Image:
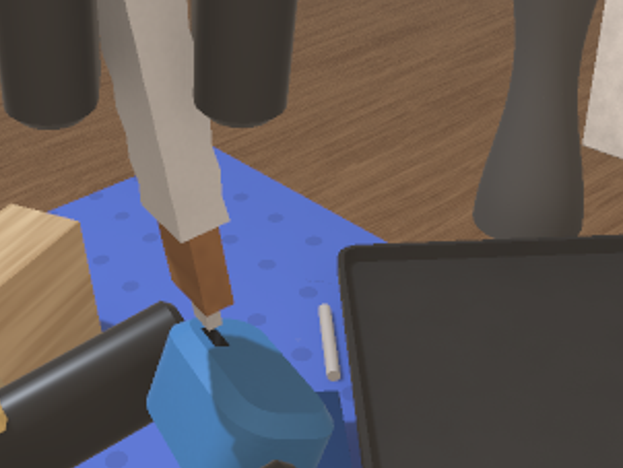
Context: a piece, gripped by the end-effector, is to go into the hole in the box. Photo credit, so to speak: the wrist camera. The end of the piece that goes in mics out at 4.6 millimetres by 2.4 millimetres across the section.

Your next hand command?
Swing the piece's tail end 25 degrees right and 19 degrees away from the camera, pivoting on its tip. Roll it 4 degrees clockwise, as seen from its tail end. Move the piece 0.0018 m right and 0.0028 m away from the camera. Then guide it straight in.

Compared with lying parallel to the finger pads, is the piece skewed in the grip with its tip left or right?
Right

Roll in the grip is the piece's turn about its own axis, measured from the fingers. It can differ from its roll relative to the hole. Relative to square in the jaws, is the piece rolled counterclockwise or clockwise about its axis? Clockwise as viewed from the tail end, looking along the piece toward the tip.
Counterclockwise

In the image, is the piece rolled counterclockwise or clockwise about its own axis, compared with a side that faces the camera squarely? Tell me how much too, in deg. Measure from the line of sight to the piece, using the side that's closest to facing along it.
Unclear from this view: probably between 14 degrees counterclockwise and 47 degrees counterclockwise. I'd look again from closer, or from another side.

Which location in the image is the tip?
[208, 320]

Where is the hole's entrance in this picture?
[215, 337]

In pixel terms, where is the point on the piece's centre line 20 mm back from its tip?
[184, 212]

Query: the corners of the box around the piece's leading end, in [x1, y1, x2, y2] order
[194, 309, 222, 331]

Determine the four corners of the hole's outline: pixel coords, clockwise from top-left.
[200, 327], [216, 328], [230, 346], [214, 345]

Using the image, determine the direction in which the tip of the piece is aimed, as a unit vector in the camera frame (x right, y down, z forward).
[0.20, 0.83, 0.52]

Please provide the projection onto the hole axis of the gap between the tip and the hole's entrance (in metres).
0.0036

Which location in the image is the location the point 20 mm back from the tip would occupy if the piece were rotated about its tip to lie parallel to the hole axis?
[251, 202]

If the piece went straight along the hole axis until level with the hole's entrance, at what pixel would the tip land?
[201, 340]

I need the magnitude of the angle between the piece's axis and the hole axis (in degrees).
31
